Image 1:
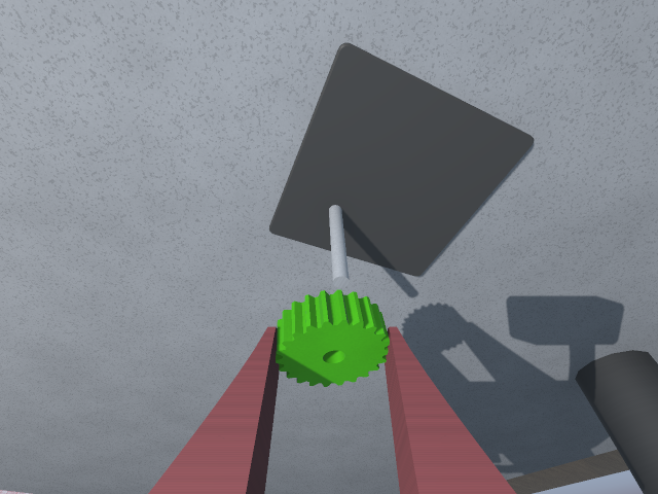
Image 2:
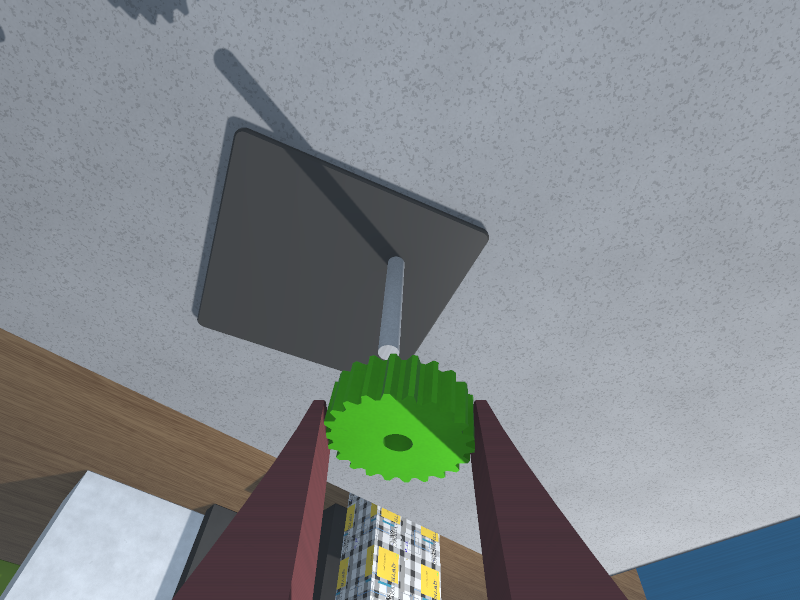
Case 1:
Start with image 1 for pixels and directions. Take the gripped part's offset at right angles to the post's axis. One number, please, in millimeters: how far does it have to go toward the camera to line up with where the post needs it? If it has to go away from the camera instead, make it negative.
+1.2 mm

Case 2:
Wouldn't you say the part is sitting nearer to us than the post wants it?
No

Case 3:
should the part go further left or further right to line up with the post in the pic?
further right

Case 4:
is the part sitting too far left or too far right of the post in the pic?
too far left

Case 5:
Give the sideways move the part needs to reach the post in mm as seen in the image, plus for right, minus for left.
+5.2 mm

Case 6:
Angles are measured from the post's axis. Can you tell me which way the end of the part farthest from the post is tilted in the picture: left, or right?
Right

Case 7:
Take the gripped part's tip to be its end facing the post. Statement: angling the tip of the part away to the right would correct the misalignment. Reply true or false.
true
